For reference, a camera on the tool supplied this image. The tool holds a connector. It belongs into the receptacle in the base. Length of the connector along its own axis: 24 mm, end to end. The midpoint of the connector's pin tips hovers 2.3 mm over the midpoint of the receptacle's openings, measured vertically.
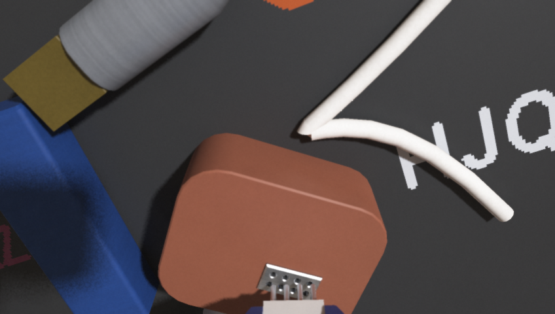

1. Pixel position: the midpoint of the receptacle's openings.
(289, 284)
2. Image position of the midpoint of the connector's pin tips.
(293, 291)
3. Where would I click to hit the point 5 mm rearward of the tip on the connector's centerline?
(293, 304)
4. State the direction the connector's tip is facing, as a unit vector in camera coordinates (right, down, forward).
[0.01, -0.41, 0.91]
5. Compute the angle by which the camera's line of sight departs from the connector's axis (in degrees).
40°
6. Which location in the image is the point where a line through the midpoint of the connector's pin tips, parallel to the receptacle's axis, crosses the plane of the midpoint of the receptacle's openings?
(293, 285)
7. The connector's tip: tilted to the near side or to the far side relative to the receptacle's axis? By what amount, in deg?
far side, 2°
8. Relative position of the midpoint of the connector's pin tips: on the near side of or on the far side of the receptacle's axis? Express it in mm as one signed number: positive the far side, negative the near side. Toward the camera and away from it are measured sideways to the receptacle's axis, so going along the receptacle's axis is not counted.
0.4
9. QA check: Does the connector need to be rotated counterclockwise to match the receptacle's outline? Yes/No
No
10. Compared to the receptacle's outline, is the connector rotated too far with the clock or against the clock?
against
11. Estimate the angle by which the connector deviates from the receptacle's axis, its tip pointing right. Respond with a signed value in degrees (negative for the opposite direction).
0
